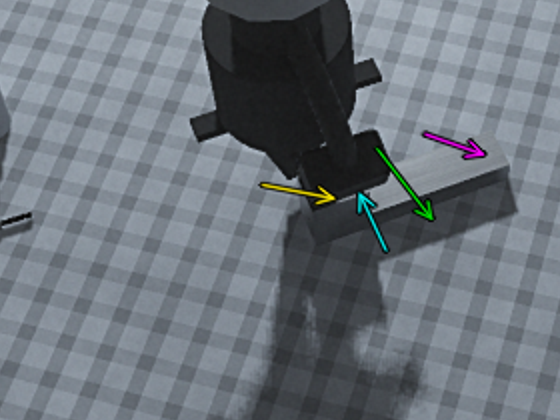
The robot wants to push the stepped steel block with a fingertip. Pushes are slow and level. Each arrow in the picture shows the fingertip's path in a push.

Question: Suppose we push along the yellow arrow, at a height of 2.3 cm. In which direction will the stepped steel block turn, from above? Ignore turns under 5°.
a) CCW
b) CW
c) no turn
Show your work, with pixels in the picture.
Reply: The push goes from (262, 184) to (333, 198).
In the picture, it goes mostly right.
The center of mass is at (384, 189). Projected to the push's height, it's at (383, 179).
The push's line passes below the center of mass.
Pushing right, below the center of mass, turns it counterclockwise.
Answer: a
